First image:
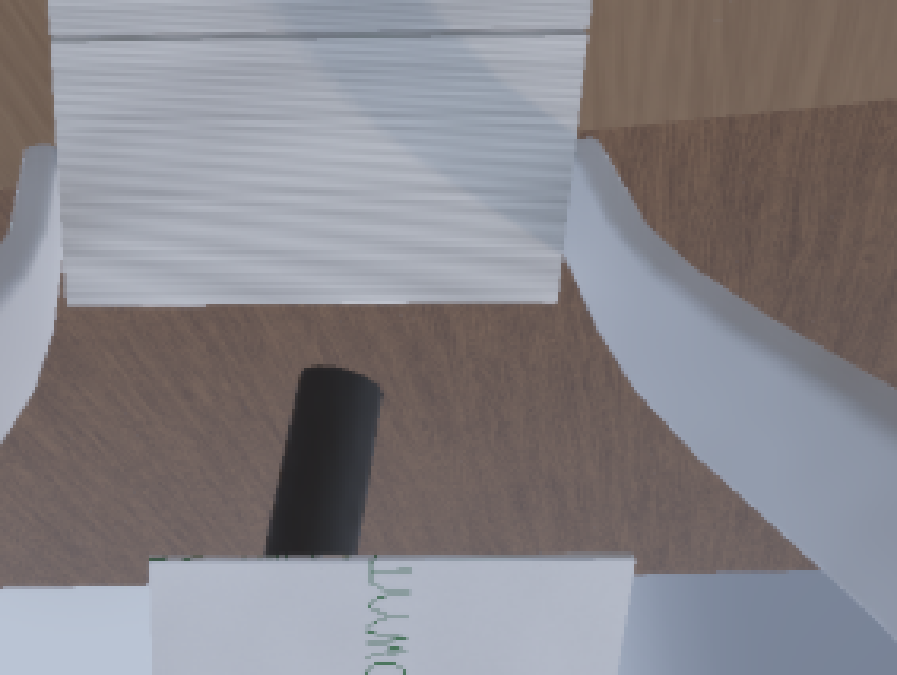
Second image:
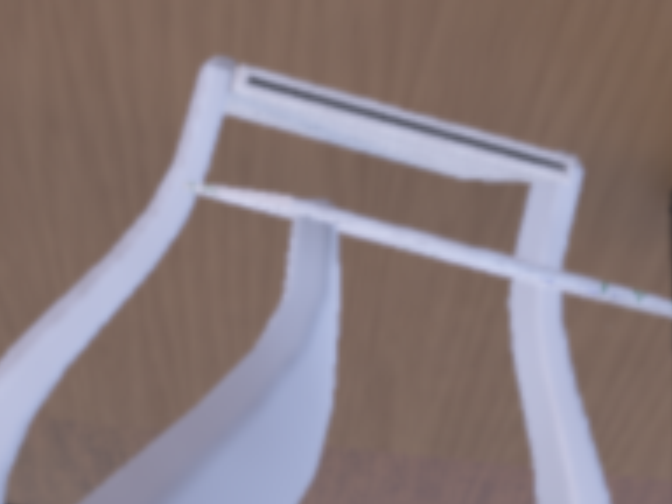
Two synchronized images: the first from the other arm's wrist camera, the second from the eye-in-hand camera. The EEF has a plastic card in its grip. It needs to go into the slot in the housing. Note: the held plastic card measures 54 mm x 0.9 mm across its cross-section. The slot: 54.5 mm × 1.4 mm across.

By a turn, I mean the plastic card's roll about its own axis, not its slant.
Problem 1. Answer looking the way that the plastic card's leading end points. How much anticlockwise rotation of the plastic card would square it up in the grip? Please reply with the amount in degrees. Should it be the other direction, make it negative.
16
